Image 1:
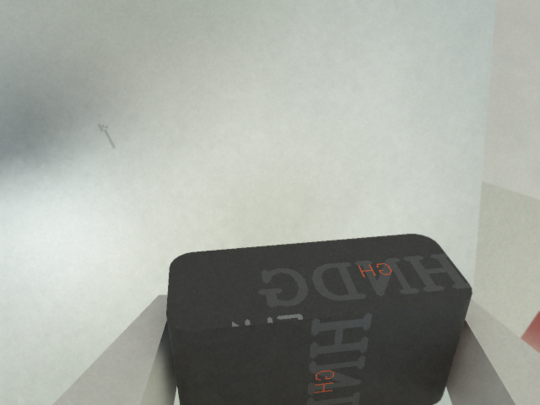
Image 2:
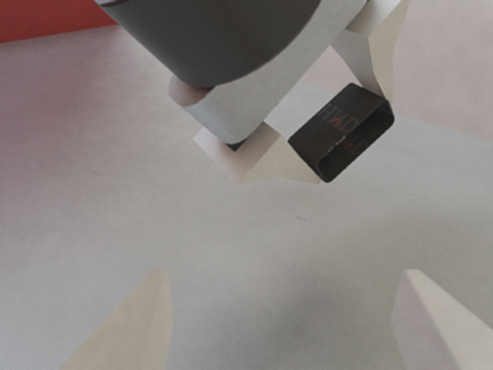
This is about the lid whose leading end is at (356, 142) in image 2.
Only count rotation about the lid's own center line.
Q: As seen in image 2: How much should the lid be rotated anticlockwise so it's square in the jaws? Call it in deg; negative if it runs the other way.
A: 8
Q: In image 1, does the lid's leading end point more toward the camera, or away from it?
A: away
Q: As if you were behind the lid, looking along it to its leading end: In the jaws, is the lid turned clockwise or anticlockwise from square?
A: anticlockwise
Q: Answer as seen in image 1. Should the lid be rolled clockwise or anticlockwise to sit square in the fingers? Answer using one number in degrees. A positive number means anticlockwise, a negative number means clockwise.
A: -8
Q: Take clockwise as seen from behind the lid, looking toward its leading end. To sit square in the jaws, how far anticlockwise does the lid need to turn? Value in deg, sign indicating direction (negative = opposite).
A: -8
